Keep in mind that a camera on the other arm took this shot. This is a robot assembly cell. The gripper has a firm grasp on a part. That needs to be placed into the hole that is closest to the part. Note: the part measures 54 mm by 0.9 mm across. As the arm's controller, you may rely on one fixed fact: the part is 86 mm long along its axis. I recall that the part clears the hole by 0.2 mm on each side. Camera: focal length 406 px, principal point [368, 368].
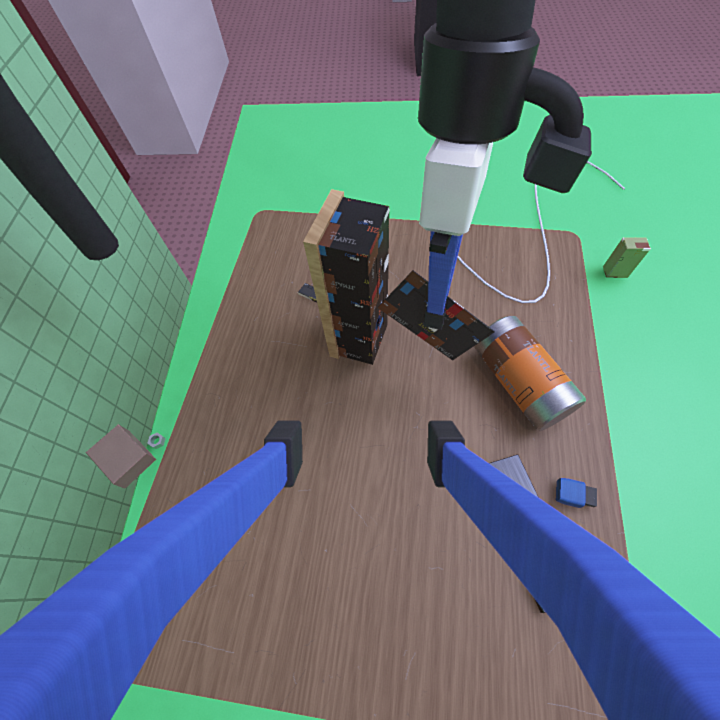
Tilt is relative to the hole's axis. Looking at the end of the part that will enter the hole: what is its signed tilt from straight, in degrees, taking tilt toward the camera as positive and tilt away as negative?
20°
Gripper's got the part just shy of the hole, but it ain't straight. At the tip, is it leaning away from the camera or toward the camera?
Toward
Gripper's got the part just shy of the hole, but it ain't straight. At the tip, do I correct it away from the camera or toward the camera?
Away
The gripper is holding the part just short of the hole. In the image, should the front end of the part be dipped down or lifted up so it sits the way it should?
down
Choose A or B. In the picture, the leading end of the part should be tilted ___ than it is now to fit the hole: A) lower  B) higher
A
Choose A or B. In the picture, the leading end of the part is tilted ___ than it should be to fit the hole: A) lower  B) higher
B
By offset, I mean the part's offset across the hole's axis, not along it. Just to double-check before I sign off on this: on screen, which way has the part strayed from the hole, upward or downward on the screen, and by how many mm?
Downward, 4 mm
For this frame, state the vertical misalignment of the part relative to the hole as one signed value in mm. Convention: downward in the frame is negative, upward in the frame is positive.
-4 mm
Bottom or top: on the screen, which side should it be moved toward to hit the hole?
top
